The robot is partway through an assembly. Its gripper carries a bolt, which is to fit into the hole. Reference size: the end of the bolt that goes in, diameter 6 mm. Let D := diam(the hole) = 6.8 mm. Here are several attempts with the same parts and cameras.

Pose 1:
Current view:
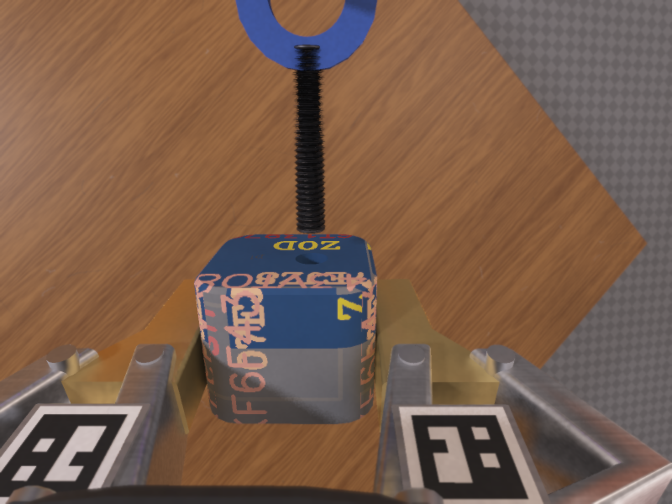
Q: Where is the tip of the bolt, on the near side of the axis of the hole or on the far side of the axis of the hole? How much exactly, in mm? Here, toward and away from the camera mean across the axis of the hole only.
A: Near side, 0.2 mm
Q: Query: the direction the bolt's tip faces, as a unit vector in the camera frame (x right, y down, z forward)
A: [0.00, 0.94, 0.34]

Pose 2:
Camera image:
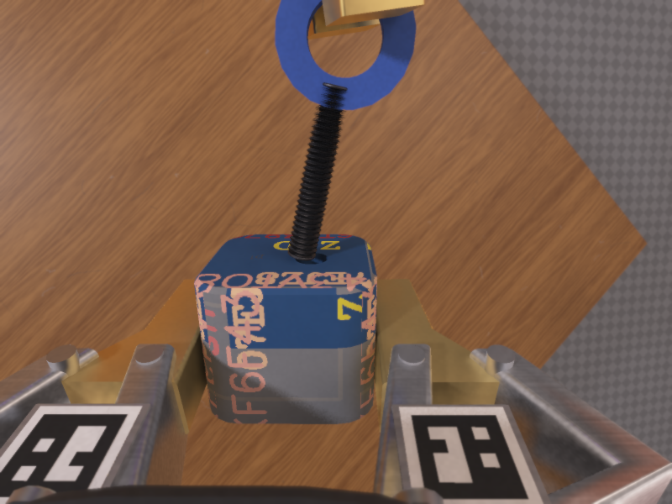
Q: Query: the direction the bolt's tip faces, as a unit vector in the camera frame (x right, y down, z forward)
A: [-0.21, 0.91, 0.34]

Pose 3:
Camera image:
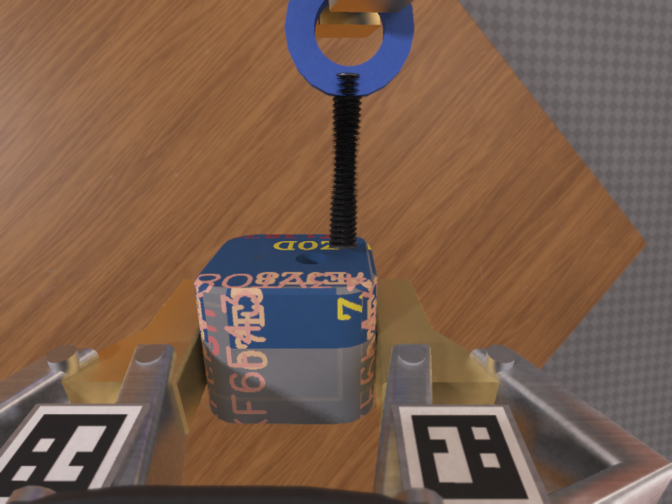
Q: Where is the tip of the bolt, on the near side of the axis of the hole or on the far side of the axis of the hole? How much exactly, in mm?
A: Far side, 1.0 mm
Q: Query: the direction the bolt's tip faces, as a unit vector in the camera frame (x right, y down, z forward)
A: [-0.03, 0.98, 0.20]

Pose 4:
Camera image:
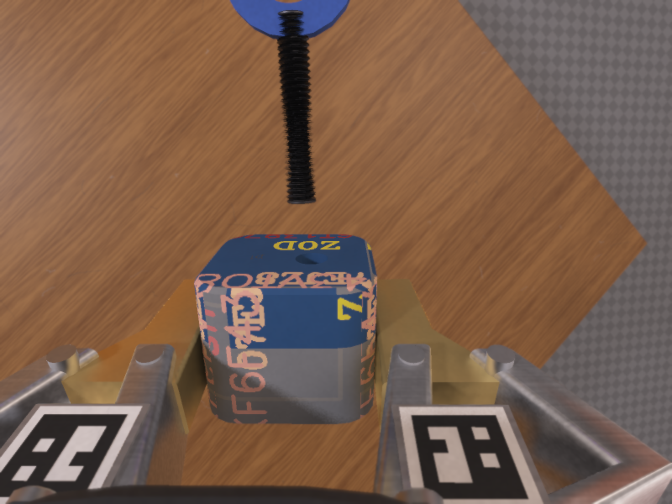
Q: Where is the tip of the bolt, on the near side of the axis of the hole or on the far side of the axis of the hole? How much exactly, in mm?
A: Near side, 0.1 mm
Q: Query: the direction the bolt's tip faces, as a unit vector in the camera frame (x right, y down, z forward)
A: [0.03, 0.97, 0.25]

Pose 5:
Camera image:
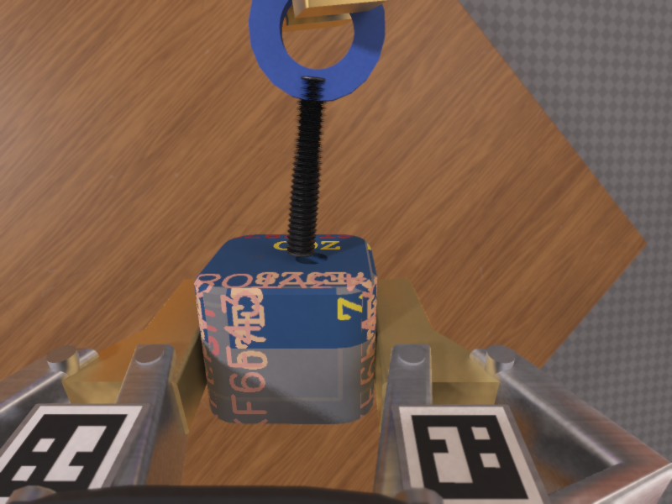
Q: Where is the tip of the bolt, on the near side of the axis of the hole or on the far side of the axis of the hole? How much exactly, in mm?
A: Near side, 0.5 mm
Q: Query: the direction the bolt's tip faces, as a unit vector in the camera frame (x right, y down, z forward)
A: [-0.10, 0.96, 0.27]

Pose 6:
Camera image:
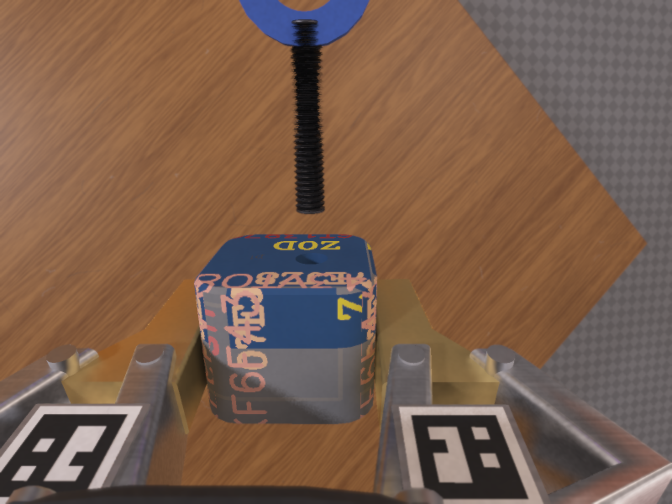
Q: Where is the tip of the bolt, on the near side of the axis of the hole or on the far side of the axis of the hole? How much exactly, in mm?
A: 0.0 mm
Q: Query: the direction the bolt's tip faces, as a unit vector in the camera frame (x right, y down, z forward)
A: [0.01, 0.94, 0.34]

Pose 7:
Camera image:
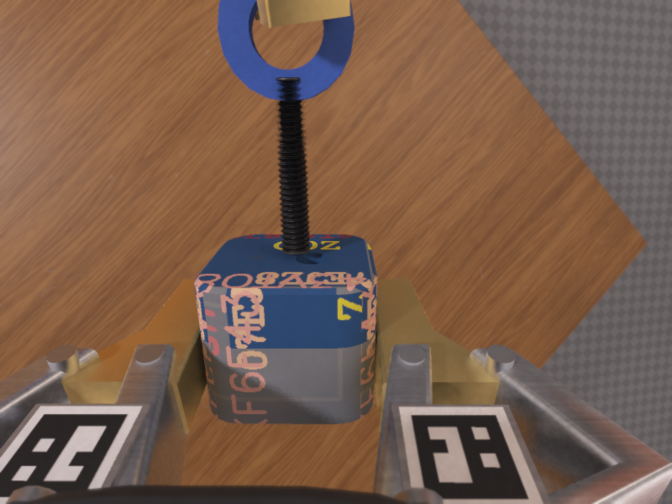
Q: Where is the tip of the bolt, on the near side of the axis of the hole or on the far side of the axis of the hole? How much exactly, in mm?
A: Far side, 1.4 mm
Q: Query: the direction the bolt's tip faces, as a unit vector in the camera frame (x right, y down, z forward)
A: [0.01, 0.95, 0.31]

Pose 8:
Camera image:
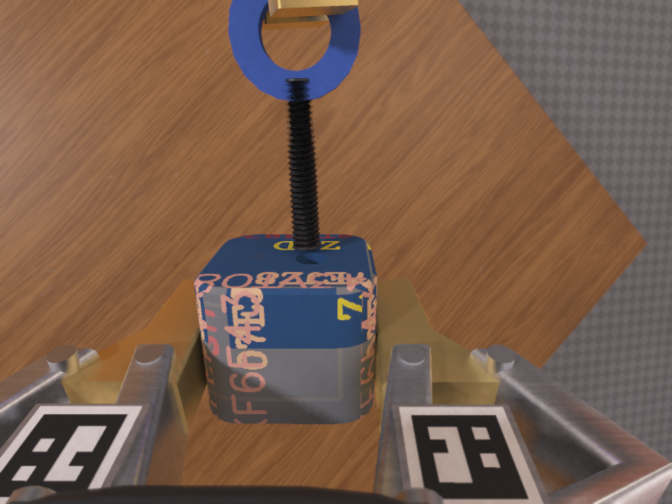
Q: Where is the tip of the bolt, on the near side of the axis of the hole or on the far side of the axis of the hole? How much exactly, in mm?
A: Far side, 4.0 mm
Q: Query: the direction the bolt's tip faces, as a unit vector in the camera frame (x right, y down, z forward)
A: [0.03, 0.95, 0.32]
